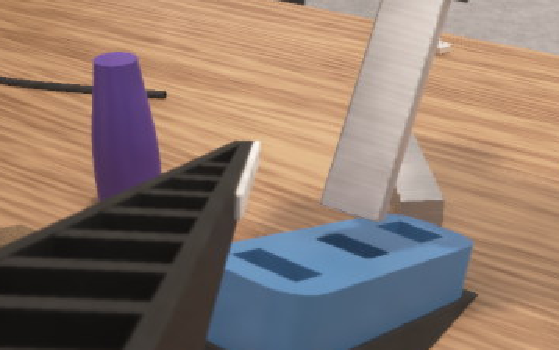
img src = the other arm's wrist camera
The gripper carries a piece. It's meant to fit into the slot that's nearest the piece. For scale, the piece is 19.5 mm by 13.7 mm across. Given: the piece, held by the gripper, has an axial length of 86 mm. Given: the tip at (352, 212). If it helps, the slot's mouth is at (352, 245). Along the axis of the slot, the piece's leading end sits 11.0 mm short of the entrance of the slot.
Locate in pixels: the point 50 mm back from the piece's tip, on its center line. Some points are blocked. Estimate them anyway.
(398, 61)
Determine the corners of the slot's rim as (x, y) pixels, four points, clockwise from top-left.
(313, 238), (338, 233), (390, 252), (367, 259)
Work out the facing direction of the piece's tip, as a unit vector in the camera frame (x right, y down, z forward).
[-0.29, 0.96, 0.02]
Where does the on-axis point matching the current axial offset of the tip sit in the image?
(359, 213)
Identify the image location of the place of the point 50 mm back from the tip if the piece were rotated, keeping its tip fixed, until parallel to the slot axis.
(386, 57)
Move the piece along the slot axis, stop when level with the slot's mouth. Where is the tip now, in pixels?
(345, 245)
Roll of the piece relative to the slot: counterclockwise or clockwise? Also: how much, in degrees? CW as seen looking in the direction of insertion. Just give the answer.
Counterclockwise, 17°
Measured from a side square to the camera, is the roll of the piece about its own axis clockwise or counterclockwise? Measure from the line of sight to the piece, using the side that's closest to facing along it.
Clockwise
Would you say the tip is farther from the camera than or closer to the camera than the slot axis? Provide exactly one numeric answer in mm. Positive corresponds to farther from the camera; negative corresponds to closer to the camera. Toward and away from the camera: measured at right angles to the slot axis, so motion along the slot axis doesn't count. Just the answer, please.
-1
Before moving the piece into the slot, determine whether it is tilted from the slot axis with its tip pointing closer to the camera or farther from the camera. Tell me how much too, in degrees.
Closer, 8°
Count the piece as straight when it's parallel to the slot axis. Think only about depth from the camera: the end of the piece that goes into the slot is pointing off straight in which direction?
Toward the camera
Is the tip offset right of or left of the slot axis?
Left
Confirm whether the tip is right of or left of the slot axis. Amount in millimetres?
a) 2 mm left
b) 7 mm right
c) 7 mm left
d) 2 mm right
a
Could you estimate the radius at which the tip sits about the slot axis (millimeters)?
3 mm
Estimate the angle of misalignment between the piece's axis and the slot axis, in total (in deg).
9°
